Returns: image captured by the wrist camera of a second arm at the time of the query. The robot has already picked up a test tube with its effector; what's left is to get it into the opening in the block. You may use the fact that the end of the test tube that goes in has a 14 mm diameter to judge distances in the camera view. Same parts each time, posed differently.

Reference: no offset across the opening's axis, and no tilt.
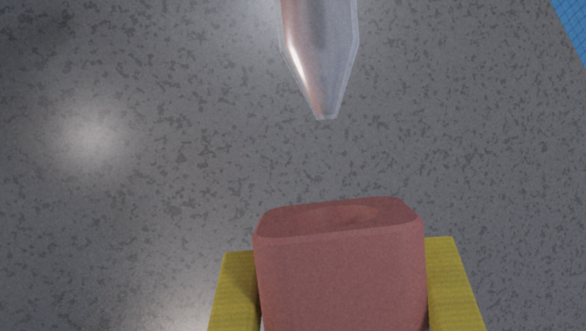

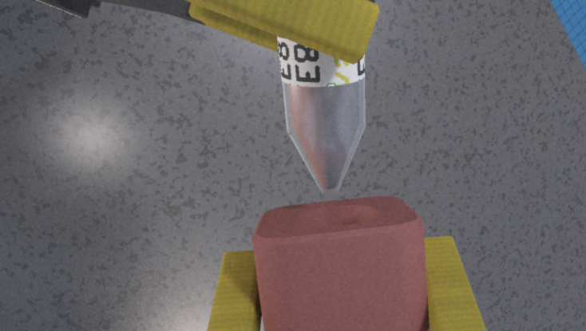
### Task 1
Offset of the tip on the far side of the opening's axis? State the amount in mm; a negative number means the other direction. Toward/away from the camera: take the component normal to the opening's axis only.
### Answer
+3
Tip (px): [329, 189]

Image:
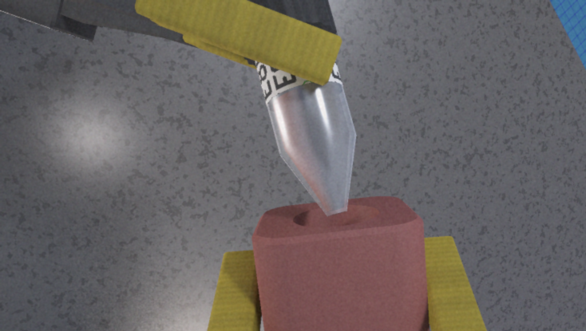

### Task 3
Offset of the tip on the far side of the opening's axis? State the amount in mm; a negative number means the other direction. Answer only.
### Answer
-5
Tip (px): [337, 213]

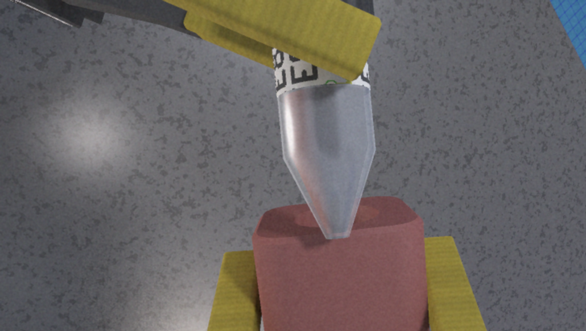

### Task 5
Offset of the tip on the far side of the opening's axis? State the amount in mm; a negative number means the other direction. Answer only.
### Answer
-16
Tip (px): [337, 237]

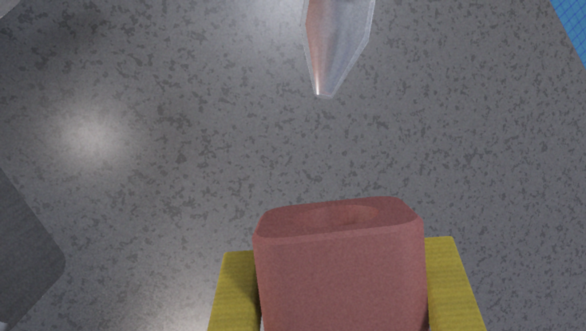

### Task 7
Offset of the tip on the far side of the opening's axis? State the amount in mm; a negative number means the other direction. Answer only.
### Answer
+9
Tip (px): [323, 96]

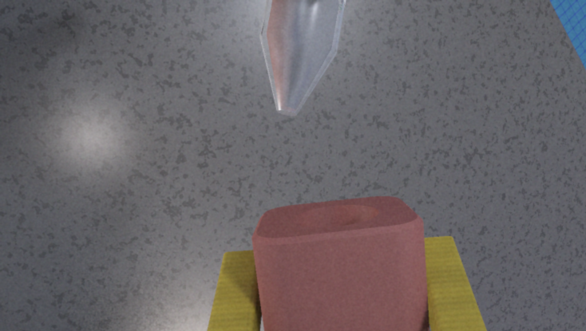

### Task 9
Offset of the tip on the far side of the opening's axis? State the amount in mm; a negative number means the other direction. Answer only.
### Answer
0
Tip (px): [286, 113]

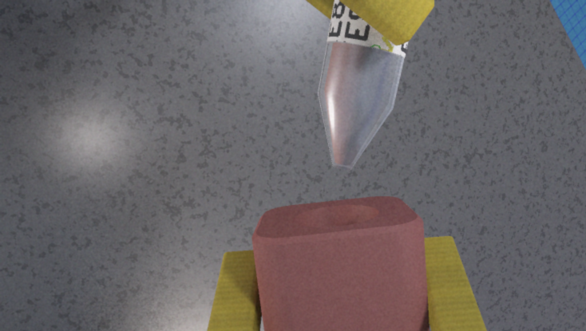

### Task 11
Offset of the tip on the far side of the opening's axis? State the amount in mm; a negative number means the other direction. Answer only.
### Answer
+2
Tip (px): [341, 167]

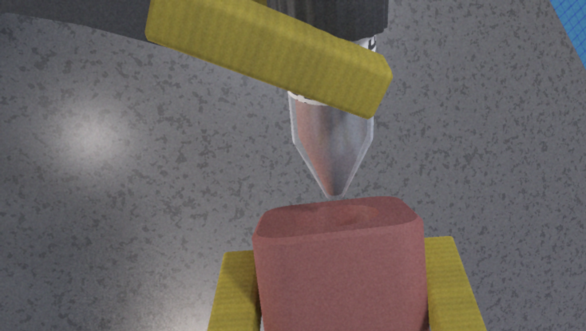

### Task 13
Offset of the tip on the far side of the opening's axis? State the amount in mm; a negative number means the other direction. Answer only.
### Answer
+2
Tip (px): [334, 194]
